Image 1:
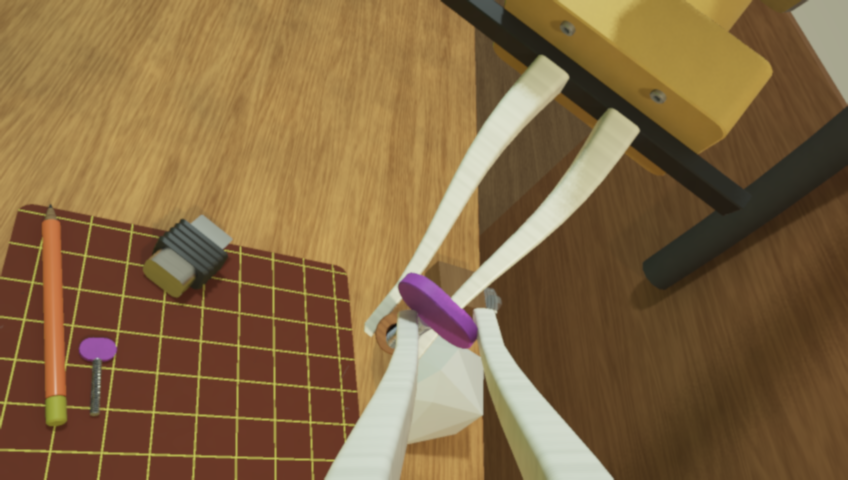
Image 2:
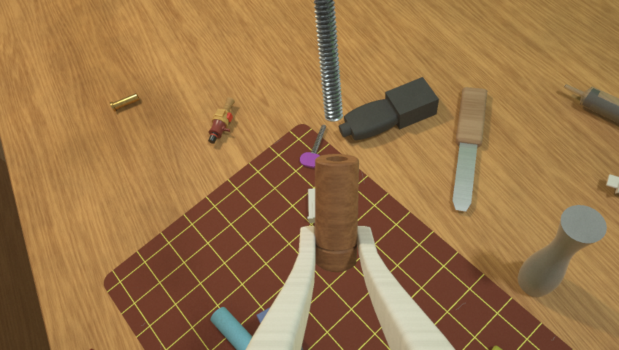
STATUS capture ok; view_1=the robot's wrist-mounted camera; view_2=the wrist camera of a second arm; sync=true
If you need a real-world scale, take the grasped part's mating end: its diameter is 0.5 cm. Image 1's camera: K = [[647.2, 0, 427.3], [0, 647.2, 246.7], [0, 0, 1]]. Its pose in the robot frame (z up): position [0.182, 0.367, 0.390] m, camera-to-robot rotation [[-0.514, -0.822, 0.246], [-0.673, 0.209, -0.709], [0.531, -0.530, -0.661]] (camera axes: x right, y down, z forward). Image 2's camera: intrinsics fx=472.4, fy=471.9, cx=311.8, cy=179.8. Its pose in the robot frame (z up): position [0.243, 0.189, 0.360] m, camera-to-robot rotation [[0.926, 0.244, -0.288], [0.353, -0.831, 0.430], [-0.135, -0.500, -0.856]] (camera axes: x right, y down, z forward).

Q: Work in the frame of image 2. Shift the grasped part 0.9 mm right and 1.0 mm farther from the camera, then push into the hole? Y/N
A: No. That move goes the wrong way. Swing the grasped part's tail end 5 deg right and 17 deg farther from the camera, pivoting on its tip. Move the grasped part 0.9 mm right and 1.0 mm closer to the camera. Then slide it straight in.
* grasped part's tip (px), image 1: (394, 339)
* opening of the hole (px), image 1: (396, 333)
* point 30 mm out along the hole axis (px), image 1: (391, 335)
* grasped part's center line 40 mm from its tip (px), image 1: (438, 310)
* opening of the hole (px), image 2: (337, 158)
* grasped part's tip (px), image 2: (333, 117)
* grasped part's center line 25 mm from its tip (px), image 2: (325, 21)
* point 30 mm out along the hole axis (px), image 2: (338, 42)
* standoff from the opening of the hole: 10.8 mm
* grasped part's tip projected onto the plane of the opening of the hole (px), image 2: (333, 157)
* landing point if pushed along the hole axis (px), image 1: (396, 338)
